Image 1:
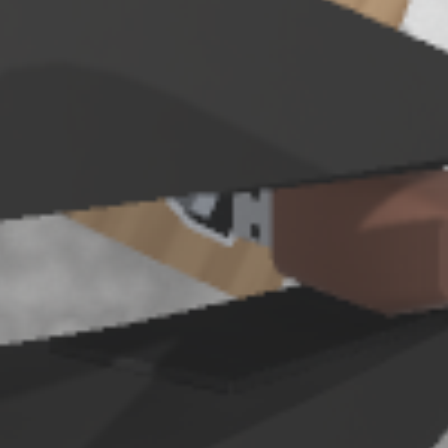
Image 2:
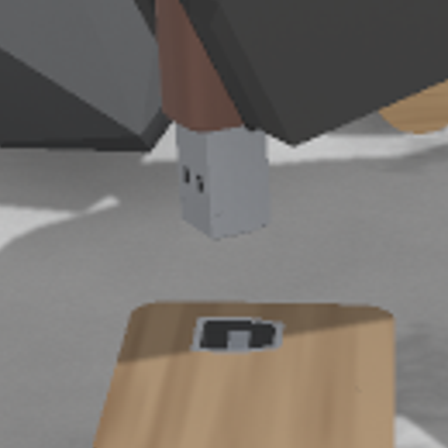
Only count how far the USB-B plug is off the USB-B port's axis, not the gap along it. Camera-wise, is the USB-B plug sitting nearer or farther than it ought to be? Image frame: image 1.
farther
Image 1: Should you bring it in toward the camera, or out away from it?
In toward the camera
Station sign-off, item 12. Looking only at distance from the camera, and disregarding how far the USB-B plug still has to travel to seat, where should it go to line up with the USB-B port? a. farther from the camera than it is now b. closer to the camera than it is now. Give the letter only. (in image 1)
b
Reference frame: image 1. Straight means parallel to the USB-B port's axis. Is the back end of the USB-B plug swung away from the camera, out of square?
Yes
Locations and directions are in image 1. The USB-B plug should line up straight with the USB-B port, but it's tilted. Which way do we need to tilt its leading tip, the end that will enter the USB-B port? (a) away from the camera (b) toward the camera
a
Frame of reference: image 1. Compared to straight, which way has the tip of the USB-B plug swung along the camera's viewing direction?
Toward the camera
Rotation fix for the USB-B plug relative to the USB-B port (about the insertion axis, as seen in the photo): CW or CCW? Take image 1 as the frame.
CW
